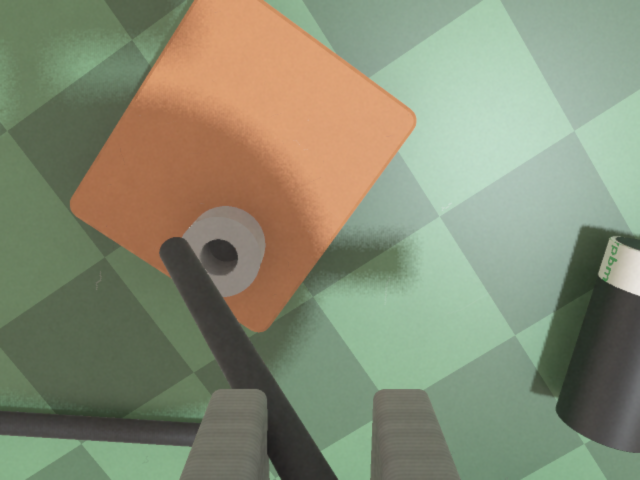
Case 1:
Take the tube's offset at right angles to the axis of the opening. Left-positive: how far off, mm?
7.5 mm
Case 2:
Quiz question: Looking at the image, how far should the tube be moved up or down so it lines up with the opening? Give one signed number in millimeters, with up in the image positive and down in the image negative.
-5.0 mm
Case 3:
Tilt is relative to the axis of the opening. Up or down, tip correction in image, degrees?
Down 16°
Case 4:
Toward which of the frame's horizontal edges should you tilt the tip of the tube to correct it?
Toward the bottom edge
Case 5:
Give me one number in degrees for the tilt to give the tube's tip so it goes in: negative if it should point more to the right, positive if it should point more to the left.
-27°
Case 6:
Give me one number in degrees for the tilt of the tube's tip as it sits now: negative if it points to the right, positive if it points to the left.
+27°
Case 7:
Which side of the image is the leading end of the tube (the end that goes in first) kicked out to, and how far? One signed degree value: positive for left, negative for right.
27°
